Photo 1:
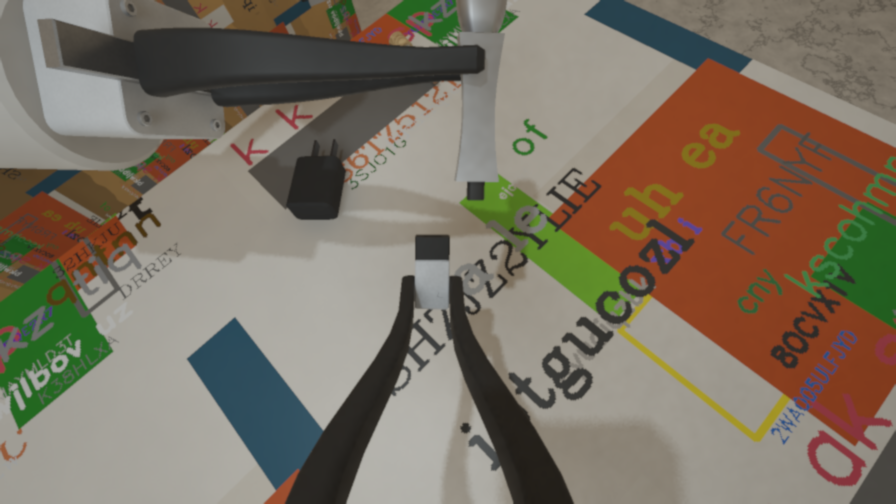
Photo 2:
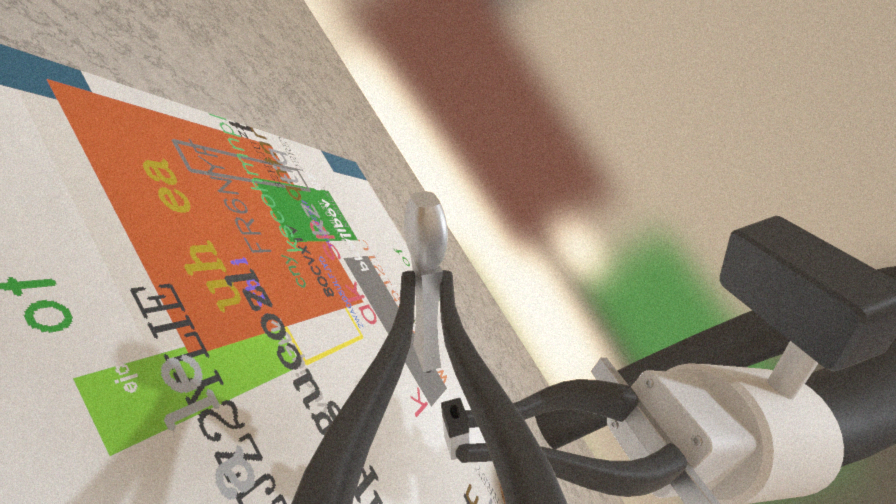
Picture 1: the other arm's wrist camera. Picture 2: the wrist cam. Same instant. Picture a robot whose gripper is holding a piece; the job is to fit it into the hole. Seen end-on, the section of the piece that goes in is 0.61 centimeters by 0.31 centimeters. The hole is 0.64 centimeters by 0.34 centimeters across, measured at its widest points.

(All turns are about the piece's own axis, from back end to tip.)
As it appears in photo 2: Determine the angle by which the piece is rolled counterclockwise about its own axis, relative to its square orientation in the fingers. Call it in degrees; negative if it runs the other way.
17

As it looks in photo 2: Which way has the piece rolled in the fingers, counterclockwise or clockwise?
counterclockwise

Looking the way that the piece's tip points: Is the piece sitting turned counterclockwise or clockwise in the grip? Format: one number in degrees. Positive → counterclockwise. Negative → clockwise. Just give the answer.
17
